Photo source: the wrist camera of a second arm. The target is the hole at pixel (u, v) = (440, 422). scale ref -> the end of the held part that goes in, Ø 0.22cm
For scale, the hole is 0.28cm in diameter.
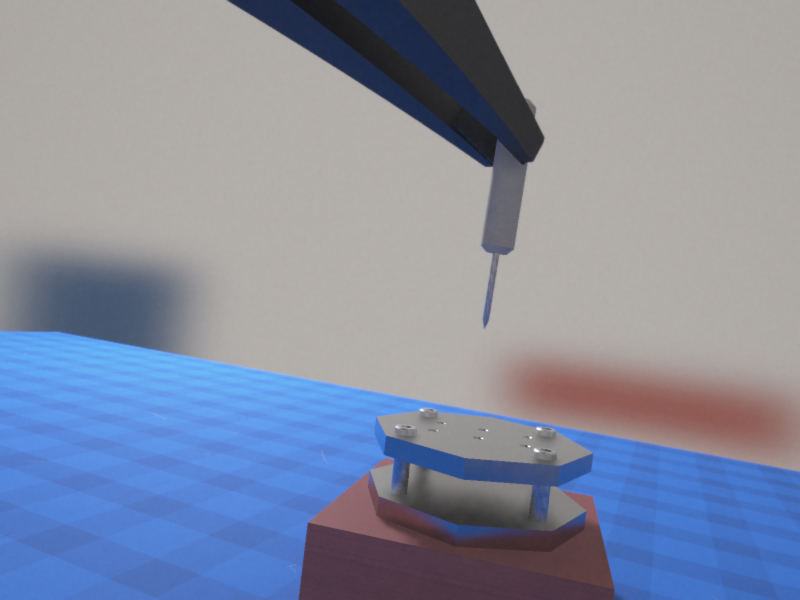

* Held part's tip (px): (484, 328)
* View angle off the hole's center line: 79°
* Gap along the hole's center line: 3.29 cm
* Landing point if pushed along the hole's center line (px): (472, 428)
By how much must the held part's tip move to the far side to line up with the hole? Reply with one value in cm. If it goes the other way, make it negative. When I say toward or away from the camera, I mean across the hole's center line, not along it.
+0.21
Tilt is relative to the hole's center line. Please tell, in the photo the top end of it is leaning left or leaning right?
right
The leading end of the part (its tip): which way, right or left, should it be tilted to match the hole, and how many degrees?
Right, 2°
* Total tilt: 2°
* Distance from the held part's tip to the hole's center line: 1.07 cm
